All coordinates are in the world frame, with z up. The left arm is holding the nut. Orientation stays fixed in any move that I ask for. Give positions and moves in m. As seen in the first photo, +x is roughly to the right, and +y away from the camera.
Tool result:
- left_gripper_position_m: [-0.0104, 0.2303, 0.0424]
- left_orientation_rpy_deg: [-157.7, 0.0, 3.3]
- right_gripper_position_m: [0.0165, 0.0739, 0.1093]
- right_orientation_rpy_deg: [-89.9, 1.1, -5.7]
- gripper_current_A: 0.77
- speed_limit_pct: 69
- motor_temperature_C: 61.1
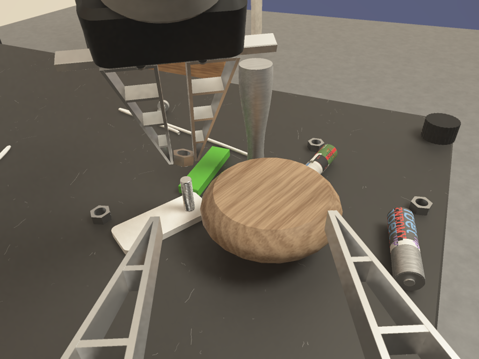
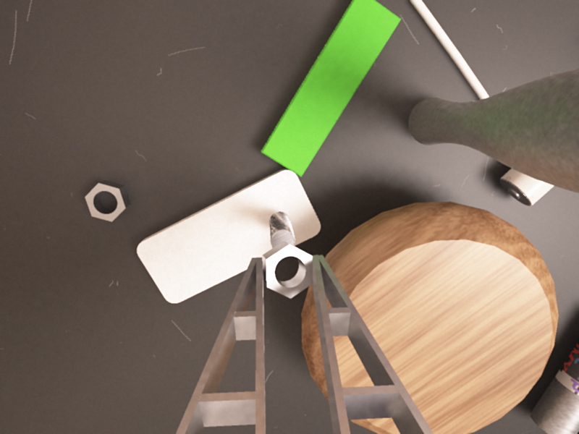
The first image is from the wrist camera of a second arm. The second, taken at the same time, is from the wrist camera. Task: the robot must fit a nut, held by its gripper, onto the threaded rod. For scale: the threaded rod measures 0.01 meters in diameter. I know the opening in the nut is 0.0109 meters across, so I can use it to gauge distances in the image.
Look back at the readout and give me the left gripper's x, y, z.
[-0.0104, 0.2303, 0.0424]
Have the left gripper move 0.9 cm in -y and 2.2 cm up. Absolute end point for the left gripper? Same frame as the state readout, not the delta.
[-0.0104, 0.2213, 0.0644]
